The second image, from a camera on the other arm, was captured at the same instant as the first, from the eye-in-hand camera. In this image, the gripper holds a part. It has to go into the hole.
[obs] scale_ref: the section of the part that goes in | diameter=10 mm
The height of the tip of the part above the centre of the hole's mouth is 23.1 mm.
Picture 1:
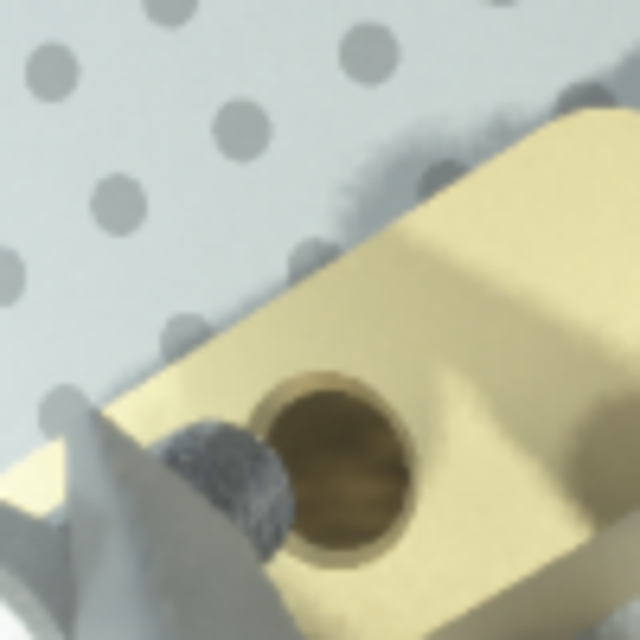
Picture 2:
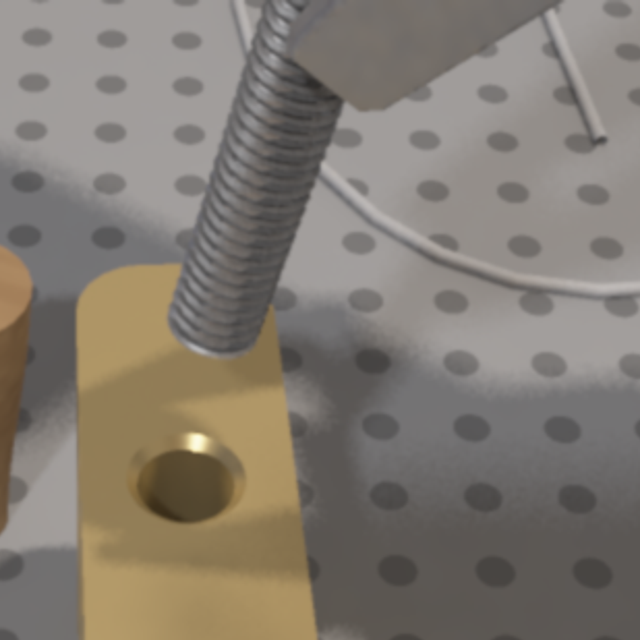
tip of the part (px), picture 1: (220, 495)
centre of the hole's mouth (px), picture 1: (327, 469)
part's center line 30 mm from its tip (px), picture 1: (87, 597)
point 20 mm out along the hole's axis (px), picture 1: (223, 473)
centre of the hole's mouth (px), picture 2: (186, 478)
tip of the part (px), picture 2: (211, 328)
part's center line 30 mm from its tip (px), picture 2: (293, 87)
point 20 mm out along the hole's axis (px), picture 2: (194, 351)
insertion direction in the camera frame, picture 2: [-0.04, 0.65, 0.76]
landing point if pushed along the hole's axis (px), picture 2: (200, 476)
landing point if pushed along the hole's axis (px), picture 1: (342, 489)

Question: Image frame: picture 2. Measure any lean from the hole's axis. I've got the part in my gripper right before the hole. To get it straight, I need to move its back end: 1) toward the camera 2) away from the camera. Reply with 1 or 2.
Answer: 1

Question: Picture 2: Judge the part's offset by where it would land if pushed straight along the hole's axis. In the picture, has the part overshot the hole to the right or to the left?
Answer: It has overshot to the right.

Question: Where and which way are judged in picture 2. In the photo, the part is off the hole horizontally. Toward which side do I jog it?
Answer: The left side

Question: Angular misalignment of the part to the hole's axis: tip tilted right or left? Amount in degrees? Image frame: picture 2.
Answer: left, 11.1 degrees

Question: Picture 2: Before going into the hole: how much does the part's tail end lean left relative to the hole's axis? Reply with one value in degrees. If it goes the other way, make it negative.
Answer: -11.1

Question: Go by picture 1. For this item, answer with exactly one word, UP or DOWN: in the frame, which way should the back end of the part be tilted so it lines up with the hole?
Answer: UP
